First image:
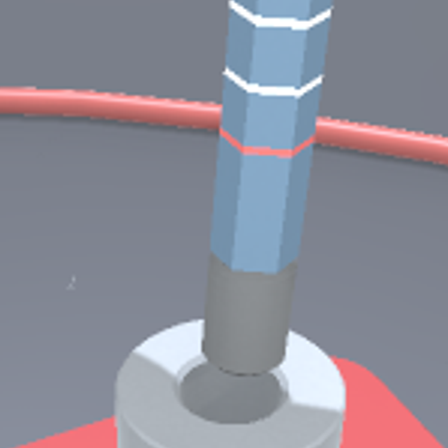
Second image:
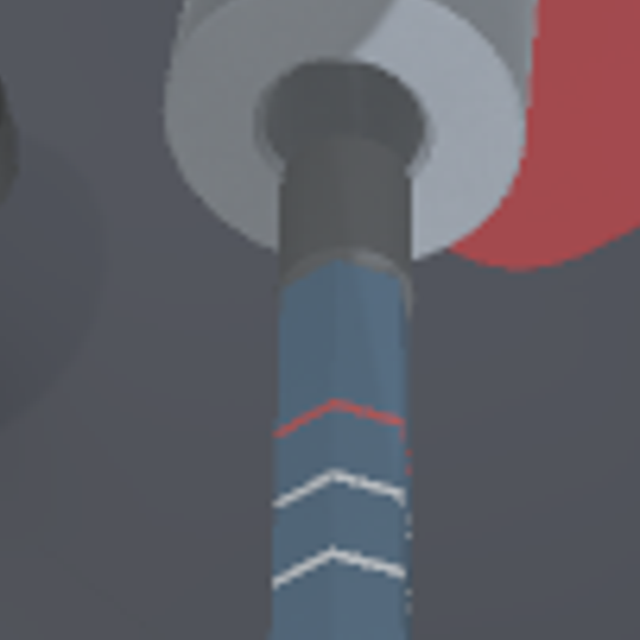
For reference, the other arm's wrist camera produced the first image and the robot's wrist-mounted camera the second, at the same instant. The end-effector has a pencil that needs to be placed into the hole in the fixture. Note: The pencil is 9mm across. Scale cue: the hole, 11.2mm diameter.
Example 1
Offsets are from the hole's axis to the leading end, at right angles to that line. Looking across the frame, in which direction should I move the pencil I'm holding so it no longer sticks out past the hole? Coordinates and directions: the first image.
To the left.

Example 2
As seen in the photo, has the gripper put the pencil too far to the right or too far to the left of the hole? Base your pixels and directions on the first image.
It has put it too far to the right.

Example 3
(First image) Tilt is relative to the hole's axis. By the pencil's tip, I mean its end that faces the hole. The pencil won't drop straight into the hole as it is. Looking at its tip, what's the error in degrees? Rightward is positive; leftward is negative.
-2°

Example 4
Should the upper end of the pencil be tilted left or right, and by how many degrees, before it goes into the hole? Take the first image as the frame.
Left, 2 degrees

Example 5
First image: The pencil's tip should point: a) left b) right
b

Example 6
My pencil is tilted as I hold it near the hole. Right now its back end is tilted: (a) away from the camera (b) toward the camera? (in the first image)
a
